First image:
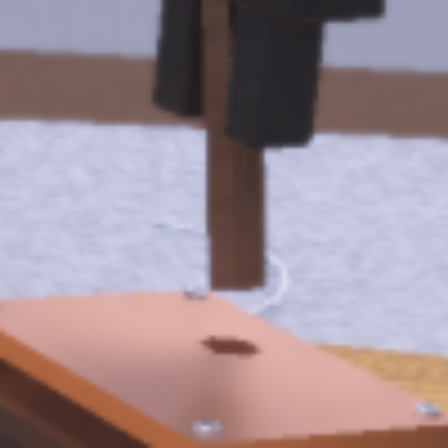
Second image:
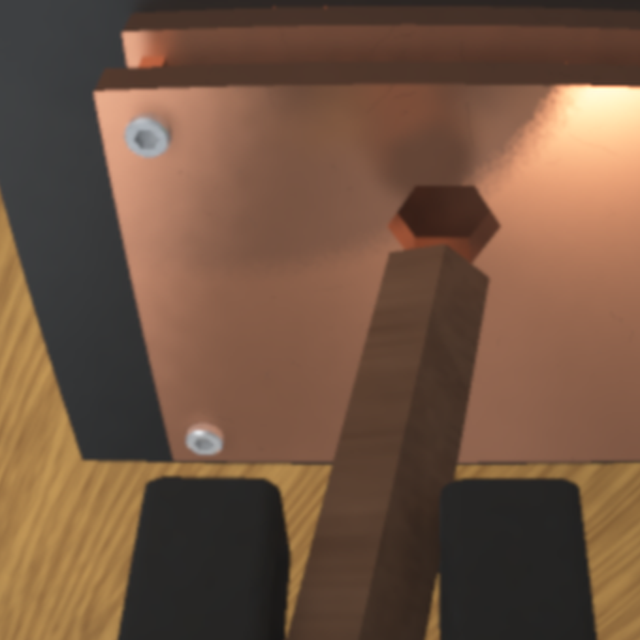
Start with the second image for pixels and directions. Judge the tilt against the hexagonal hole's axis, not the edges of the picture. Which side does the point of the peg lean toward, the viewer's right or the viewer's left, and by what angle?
The viewer's right, 10°

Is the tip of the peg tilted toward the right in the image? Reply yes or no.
yes

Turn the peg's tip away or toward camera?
away

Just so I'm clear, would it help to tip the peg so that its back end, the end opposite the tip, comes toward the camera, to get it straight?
Yes

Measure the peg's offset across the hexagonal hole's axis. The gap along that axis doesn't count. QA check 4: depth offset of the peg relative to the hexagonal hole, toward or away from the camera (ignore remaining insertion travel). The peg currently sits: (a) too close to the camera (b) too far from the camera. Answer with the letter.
a

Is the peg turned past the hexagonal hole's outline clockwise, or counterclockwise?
counterclockwise

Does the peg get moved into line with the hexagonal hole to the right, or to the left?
right

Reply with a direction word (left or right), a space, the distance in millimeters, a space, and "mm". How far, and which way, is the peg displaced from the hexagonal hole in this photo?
left 1 mm

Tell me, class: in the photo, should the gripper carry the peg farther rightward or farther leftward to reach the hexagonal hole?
It should carry it farther rightward.
